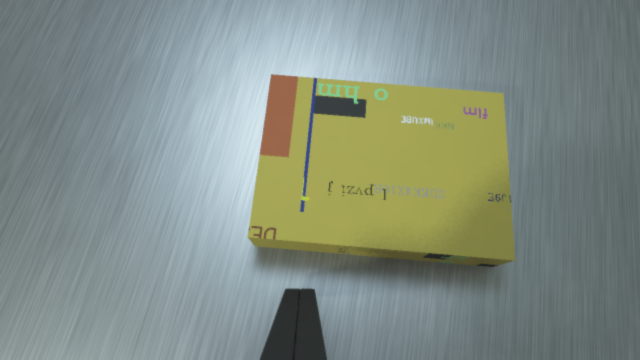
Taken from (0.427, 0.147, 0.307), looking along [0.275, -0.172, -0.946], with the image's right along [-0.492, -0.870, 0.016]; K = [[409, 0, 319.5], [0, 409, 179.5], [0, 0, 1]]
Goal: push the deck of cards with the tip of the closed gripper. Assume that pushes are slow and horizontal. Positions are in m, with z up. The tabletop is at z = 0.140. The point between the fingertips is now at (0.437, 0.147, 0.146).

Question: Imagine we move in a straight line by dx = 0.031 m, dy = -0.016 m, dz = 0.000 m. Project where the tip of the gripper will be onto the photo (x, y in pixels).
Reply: (296, 206)

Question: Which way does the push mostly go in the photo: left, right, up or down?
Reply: up

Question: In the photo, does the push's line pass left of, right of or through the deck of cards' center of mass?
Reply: Left of it

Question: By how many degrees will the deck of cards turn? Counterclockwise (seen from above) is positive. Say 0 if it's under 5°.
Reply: -15
